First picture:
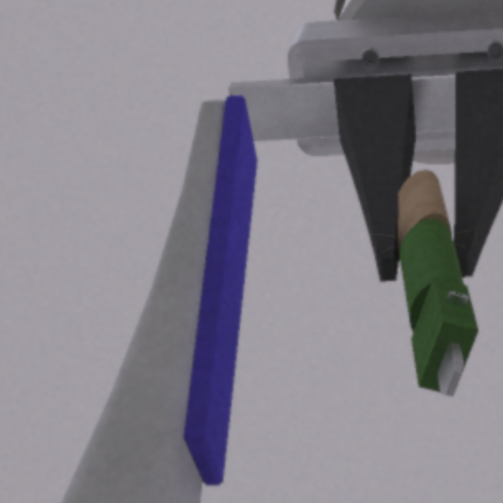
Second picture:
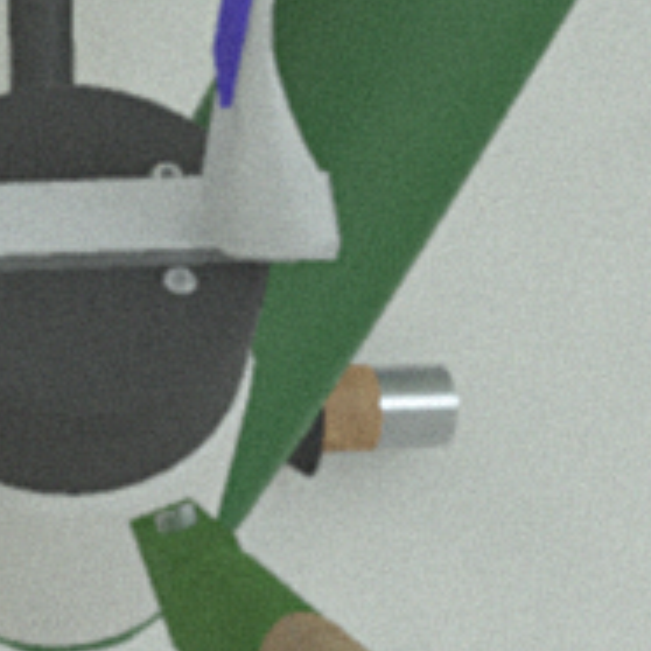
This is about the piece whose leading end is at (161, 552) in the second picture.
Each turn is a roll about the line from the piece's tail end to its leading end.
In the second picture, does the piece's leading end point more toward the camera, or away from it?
Away

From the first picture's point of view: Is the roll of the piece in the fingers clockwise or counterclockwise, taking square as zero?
Clockwise
